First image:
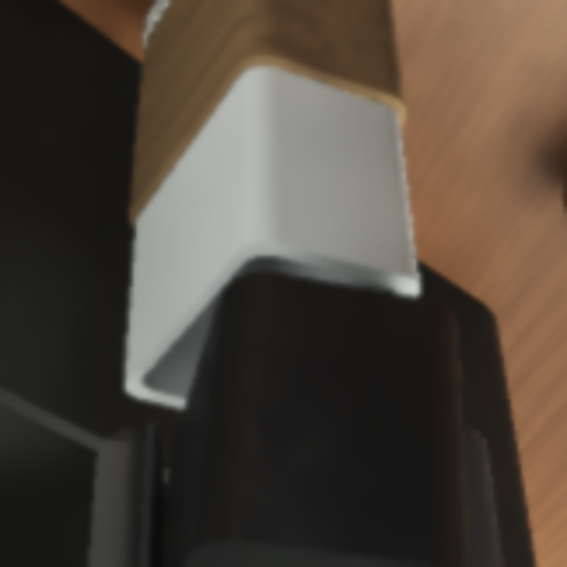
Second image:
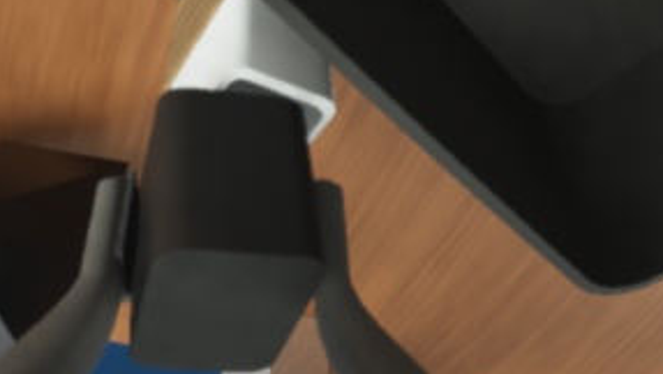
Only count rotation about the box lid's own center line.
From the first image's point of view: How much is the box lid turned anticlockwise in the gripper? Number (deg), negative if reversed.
-13.4
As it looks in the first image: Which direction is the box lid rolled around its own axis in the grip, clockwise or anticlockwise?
clockwise
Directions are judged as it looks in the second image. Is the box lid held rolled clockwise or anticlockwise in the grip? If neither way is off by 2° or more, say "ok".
clockwise
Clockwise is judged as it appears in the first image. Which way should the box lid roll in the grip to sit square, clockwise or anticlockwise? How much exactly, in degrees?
13.4° anticlockwise
